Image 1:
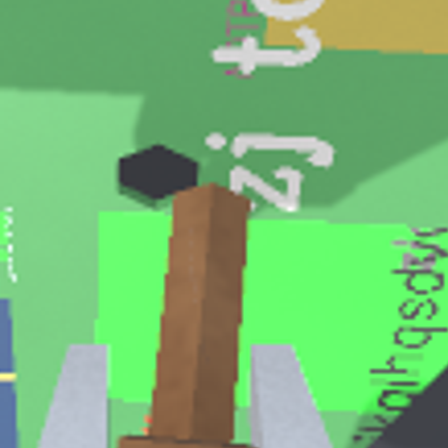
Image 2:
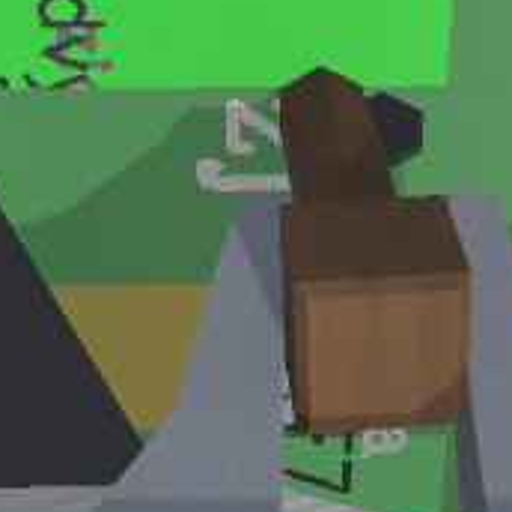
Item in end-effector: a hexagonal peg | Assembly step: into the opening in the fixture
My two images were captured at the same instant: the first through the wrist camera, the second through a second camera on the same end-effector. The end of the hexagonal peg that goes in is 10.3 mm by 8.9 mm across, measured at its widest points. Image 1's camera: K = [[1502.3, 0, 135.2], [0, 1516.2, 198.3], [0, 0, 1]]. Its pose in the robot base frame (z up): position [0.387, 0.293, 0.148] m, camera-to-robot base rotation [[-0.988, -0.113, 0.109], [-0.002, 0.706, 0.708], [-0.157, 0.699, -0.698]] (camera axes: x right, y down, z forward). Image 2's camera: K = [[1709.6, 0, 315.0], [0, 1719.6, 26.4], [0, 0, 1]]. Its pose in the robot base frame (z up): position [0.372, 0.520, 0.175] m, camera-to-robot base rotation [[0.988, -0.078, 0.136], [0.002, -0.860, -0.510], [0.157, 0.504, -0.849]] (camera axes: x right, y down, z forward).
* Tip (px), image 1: [211, 208]
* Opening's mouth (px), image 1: [157, 177]
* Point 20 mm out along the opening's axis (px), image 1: [150, 309]
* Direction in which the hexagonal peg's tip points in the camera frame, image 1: [0.10, -0.80, 0.59]
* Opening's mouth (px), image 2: [379, 133]
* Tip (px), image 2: [320, 109]
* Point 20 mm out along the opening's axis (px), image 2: [395, 247]
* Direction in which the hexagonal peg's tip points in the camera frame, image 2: [-0.10, -0.37, 0.92]
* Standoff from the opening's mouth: 0.9 mm
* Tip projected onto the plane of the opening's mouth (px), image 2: [320, 104]
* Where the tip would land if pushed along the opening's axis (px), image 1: [211, 203]
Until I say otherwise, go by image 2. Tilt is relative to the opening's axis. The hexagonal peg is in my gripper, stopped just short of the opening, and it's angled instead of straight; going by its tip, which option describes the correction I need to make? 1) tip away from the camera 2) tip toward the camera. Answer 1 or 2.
2
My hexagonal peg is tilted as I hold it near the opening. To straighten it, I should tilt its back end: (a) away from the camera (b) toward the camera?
a
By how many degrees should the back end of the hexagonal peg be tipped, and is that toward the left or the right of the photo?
4°, toward the left.
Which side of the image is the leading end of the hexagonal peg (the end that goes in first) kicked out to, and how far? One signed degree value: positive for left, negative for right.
4°
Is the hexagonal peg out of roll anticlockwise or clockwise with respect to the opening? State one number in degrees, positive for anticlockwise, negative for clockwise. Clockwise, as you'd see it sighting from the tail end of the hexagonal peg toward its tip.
1
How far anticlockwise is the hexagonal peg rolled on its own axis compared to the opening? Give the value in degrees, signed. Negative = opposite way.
1
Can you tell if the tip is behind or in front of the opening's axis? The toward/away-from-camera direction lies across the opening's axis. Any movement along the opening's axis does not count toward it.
In front
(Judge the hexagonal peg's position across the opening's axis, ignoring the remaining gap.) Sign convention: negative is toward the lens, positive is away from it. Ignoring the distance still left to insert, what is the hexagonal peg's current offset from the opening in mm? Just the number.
-4.5
